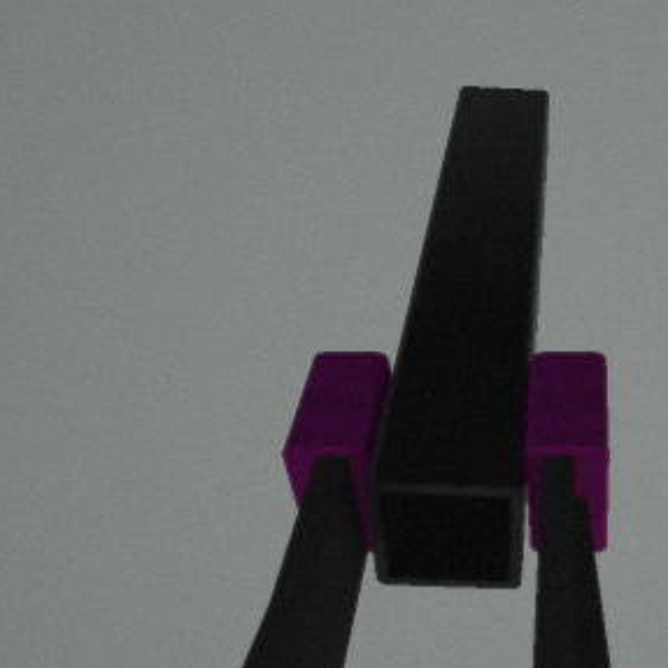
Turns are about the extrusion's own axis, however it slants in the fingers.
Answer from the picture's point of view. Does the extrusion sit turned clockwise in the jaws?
yes

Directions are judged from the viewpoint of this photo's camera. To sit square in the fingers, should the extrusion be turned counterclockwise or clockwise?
counterclockwise

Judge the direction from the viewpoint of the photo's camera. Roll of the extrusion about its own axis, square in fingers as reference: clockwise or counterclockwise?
clockwise
